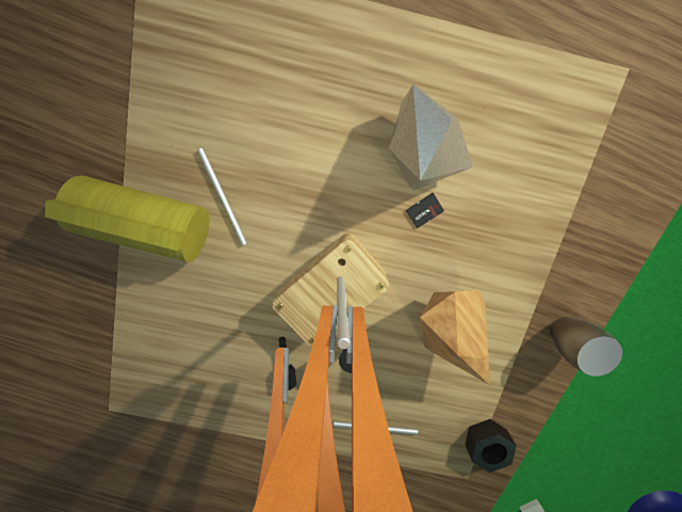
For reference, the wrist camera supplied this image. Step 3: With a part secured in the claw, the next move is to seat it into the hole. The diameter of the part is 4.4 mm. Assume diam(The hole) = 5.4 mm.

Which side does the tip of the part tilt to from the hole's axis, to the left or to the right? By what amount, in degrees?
2 degrees left

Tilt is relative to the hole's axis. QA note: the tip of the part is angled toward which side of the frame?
Left
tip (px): [340, 279]
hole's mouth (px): [341, 262]
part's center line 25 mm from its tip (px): [341, 296]
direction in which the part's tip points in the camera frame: [-0.03, -0.24, 0.97]

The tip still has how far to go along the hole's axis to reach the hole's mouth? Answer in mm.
Can't tell exactly at this size: about 21 to 44 mm. A closer look would settle it.
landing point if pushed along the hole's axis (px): [341, 262]
